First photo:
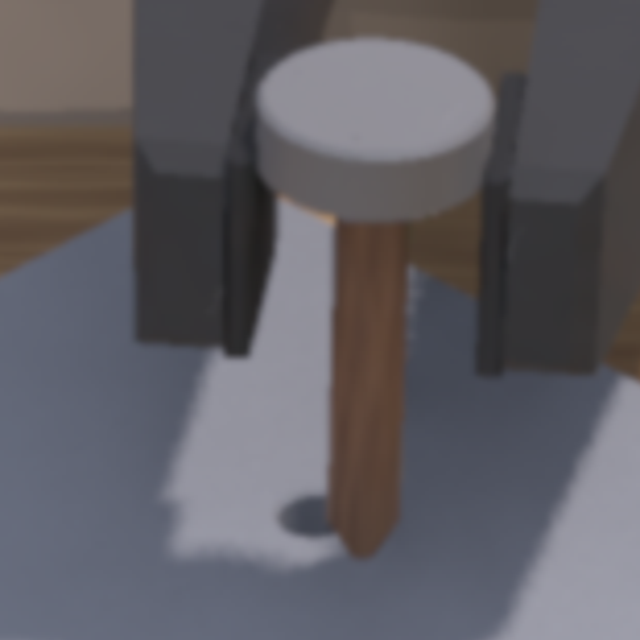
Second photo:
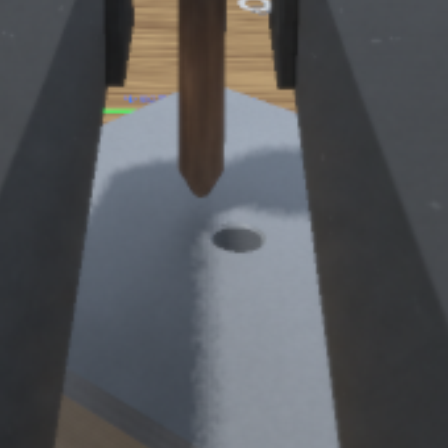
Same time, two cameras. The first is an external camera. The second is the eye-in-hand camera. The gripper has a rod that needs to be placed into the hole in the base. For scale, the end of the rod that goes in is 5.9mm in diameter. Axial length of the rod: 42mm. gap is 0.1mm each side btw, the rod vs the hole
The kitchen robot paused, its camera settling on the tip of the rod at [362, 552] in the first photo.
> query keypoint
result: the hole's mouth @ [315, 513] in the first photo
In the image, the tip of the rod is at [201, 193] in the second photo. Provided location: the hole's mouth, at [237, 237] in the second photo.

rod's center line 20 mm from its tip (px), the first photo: [368, 341]
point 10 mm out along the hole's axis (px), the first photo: [312, 411]
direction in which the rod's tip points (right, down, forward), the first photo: [-0.08, 0.85, 0.52]
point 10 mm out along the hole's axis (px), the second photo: [242, 163]
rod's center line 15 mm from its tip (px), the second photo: [201, 86]
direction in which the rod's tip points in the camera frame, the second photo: [-0.01, 0.96, 0.29]
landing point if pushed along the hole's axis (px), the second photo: [200, 205]
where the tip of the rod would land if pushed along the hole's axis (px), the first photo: [362, 570]
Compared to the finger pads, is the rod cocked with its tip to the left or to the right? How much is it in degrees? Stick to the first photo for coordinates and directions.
0°
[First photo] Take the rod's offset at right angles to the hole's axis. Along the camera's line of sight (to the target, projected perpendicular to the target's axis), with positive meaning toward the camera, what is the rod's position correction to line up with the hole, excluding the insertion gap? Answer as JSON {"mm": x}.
{"mm": -8.1}
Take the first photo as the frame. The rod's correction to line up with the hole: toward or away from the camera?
Away
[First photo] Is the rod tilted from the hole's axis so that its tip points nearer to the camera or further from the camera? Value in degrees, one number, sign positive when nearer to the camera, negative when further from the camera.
+1
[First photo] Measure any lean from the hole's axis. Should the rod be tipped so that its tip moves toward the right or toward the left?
Its tip should move toward the right.
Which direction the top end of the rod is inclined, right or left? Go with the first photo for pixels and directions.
It is inclined to the right.
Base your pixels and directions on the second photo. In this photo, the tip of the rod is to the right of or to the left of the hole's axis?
left
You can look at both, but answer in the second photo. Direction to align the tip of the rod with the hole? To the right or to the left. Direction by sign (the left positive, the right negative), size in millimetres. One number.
-4.9
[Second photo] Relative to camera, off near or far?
Far
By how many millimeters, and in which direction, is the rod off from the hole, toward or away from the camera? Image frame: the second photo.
7.4 mm away from the camera
